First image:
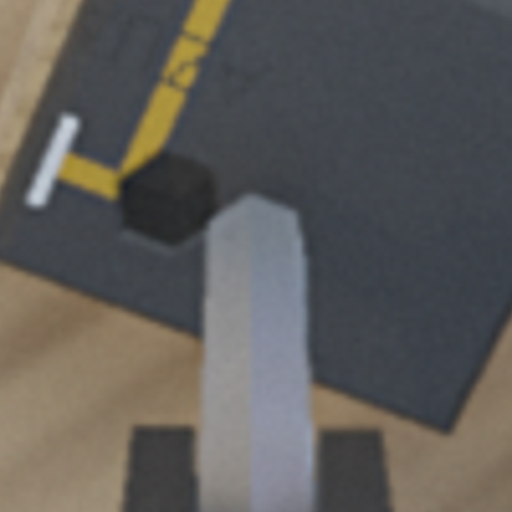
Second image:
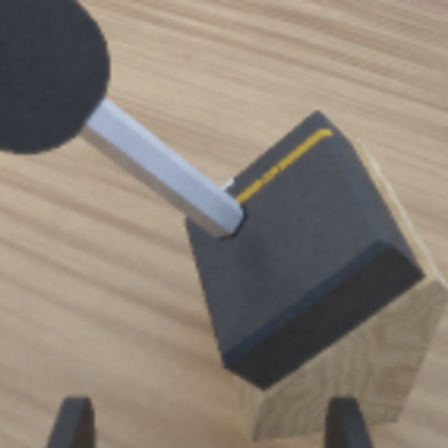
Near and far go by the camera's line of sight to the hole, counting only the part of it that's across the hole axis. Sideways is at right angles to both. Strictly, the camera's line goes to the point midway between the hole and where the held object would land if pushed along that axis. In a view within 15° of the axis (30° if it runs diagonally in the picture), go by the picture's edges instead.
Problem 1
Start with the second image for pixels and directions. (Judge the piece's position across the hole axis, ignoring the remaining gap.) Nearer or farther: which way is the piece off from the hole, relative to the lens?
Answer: Nearer
